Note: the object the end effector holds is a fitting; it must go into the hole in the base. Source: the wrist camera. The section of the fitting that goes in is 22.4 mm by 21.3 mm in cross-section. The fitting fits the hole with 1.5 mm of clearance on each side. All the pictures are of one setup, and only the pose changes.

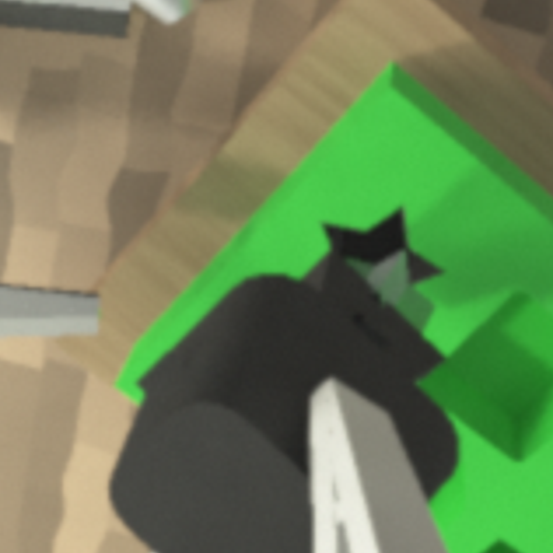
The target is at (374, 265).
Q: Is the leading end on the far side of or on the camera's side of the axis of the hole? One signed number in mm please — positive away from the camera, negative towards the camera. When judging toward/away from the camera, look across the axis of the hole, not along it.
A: +1.8
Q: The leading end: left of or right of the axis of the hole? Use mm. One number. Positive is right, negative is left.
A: +2.2
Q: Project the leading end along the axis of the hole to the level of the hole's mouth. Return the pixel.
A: (384, 273)

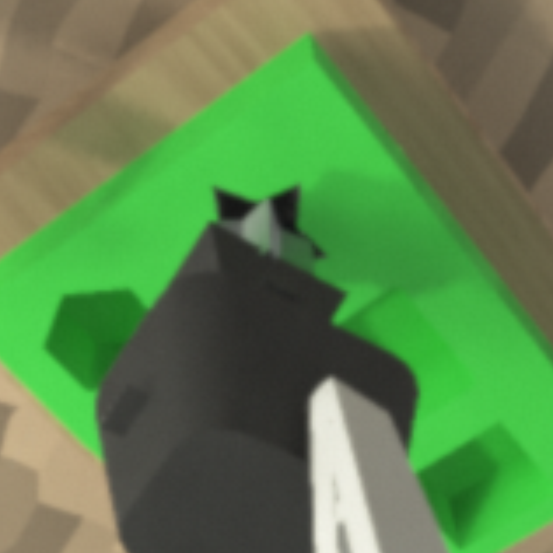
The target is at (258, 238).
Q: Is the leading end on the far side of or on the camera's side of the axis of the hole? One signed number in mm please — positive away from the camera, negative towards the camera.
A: +0.7
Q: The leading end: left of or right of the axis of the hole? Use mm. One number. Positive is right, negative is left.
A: -0.7
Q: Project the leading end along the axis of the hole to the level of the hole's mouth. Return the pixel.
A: (255, 241)

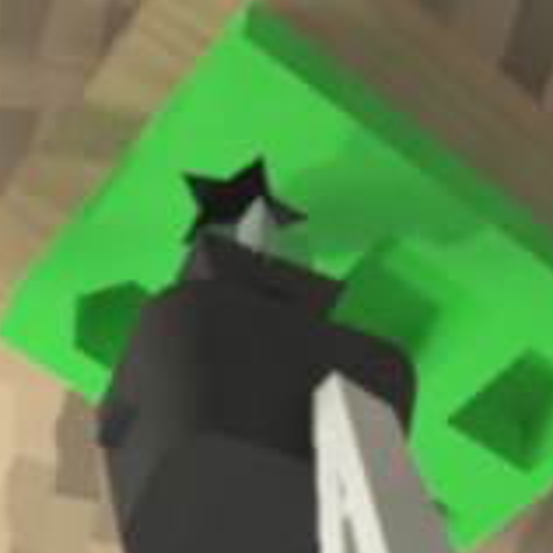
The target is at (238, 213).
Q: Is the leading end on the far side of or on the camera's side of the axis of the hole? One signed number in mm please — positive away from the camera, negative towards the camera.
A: +2.7
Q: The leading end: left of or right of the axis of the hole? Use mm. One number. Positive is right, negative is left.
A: +4.6
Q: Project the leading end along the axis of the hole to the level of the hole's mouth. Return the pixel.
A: (257, 227)

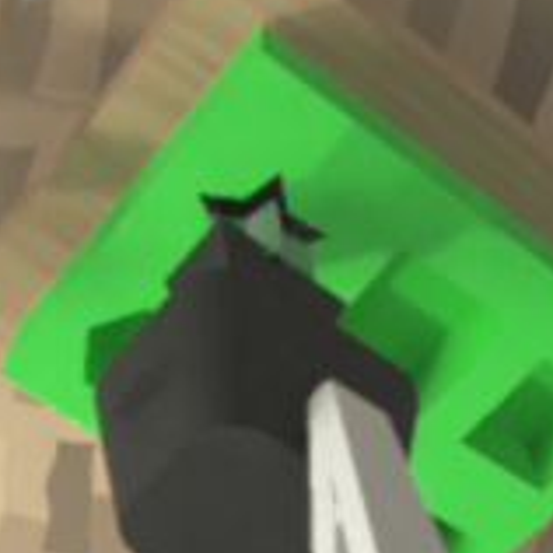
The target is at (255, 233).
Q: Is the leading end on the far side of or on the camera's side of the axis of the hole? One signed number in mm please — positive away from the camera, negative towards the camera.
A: 0.0
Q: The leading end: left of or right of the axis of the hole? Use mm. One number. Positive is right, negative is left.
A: 0.0
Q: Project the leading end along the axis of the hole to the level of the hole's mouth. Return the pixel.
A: (255, 233)

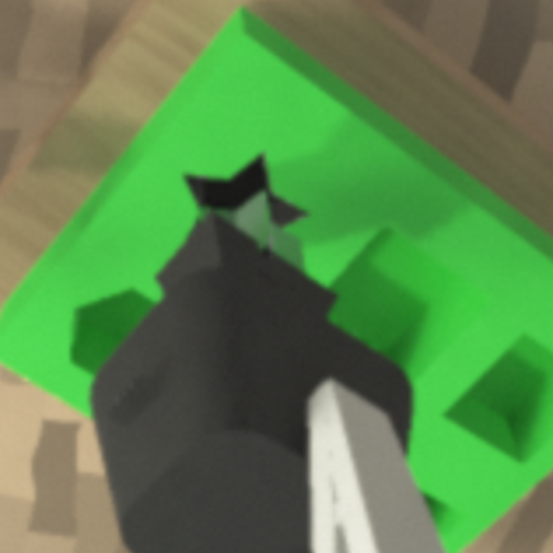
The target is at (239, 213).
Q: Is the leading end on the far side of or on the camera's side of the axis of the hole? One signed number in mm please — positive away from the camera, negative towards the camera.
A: +0.7
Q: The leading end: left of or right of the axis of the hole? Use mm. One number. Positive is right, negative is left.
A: +0.9
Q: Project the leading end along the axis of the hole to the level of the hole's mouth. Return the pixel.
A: (243, 215)

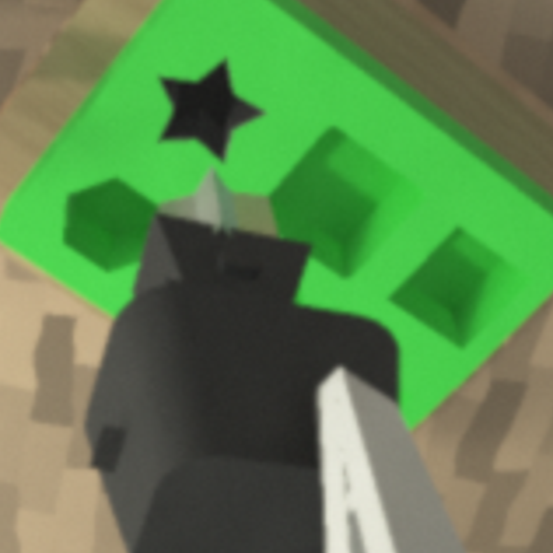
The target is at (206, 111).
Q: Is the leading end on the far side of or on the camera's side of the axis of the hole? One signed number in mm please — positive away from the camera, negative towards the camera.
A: -0.8
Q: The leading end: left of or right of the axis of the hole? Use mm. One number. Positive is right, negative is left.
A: +3.4
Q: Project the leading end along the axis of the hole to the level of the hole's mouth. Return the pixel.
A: (220, 109)

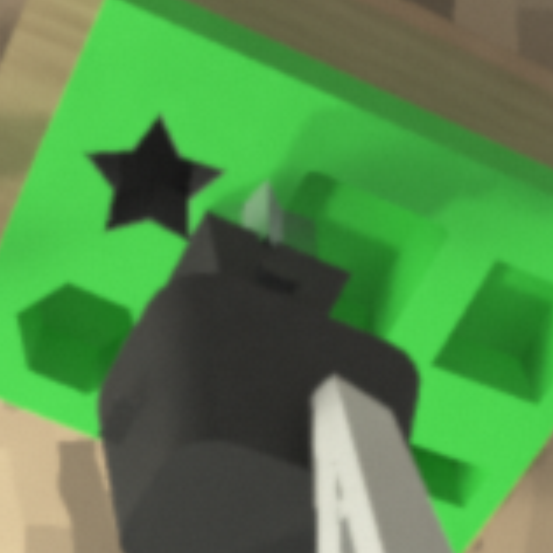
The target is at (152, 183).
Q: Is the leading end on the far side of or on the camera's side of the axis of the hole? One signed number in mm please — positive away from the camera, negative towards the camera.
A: +7.1
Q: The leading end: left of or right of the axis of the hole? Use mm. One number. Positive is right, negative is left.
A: +22.6
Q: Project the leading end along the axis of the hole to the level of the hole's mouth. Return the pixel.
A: (258, 225)

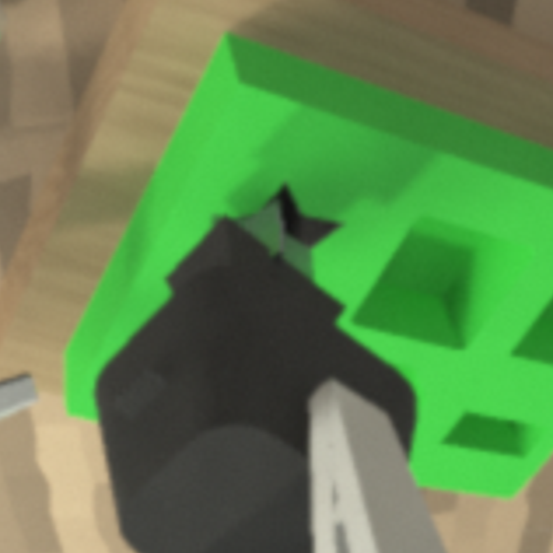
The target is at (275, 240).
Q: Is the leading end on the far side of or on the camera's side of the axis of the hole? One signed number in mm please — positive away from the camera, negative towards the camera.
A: -4.3
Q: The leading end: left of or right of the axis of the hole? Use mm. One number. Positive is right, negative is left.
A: -4.3
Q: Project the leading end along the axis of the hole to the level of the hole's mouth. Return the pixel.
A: (252, 230)
